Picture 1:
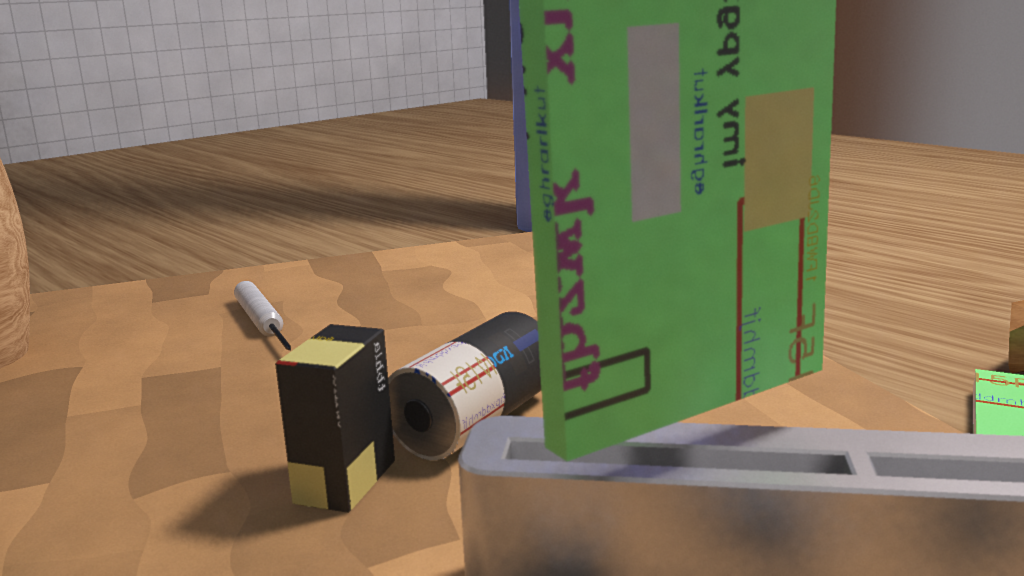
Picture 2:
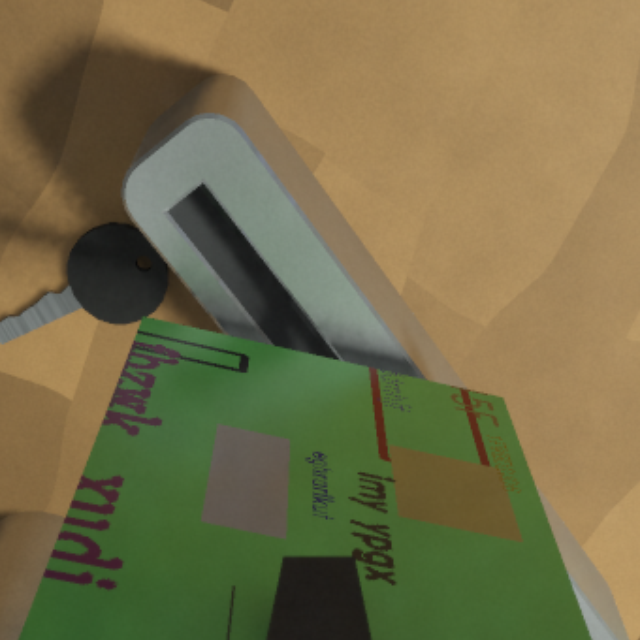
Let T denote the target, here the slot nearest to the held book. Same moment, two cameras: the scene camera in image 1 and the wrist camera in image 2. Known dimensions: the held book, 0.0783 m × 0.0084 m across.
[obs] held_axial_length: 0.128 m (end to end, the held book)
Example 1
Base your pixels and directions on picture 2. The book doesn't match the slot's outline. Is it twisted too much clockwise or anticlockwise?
anticlockwise

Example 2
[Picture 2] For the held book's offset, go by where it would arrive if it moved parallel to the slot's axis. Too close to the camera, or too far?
Too far.

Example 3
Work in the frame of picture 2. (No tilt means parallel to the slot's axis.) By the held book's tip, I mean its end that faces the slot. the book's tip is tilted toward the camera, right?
no

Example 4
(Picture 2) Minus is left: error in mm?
5 mm

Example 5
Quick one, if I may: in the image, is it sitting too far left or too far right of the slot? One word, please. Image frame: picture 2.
right
